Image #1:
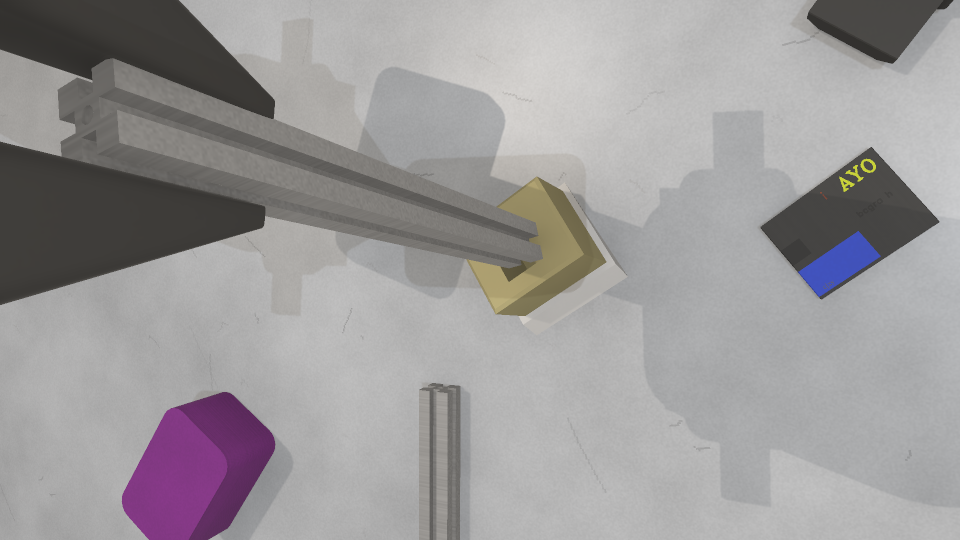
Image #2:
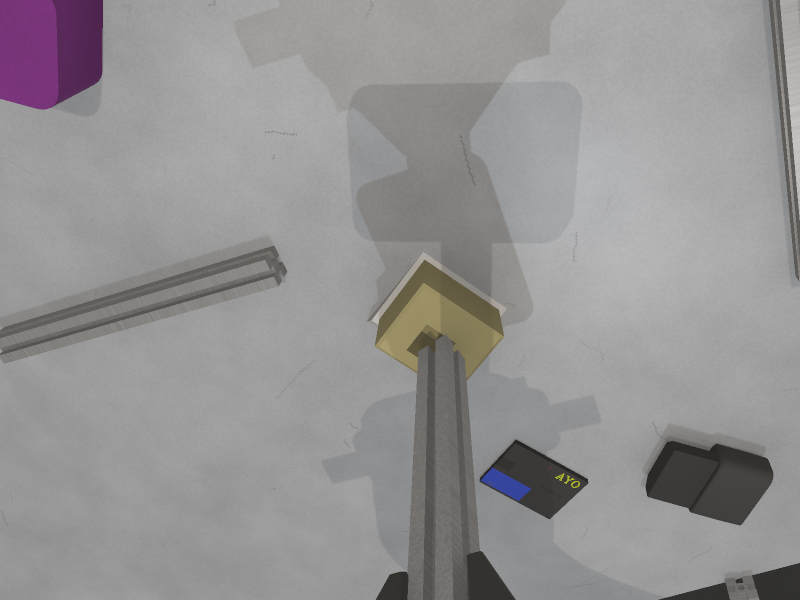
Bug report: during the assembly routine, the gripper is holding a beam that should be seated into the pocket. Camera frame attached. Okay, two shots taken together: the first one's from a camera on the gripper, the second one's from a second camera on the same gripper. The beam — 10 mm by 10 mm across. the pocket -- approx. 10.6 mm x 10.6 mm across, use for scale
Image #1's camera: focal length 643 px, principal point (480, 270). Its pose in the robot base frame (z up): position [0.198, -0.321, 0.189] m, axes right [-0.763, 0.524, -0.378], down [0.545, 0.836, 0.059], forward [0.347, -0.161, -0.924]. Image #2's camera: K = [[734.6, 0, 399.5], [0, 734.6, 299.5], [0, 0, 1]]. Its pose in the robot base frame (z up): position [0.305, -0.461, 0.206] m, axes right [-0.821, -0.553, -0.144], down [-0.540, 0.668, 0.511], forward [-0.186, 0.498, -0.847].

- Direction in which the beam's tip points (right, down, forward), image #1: [0.46, 0.09, 0.88]
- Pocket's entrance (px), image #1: (514, 255)
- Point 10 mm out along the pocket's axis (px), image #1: (498, 250)
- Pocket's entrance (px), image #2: (431, 346)
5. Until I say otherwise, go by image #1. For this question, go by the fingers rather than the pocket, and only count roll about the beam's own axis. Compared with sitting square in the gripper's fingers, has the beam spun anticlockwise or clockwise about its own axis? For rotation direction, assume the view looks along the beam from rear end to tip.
Anticlockwise
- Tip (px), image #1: (522, 245)
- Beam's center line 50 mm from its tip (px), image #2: (443, 451)
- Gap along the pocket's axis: 2 mm
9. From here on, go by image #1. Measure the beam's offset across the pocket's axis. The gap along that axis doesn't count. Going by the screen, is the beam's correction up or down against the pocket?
The correction is down on the screen.
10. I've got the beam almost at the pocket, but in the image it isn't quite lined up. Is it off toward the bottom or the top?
top
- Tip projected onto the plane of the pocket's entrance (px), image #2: (441, 352)
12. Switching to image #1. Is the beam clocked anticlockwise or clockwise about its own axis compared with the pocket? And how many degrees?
Clockwise, 19 deg
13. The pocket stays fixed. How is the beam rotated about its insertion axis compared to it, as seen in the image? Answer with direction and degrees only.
clockwise 19 degrees
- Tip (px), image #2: (441, 355)
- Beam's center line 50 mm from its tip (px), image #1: (419, 214)
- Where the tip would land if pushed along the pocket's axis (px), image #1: (525, 246)
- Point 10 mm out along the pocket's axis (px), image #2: (430, 362)
